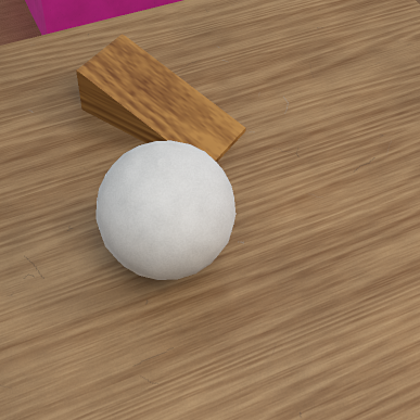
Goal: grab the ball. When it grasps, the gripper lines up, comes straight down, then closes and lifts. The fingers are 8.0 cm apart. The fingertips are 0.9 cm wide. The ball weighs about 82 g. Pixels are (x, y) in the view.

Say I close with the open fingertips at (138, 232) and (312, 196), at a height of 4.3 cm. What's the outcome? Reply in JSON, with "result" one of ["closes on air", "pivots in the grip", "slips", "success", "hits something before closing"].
{"result": "hits something before closing"}
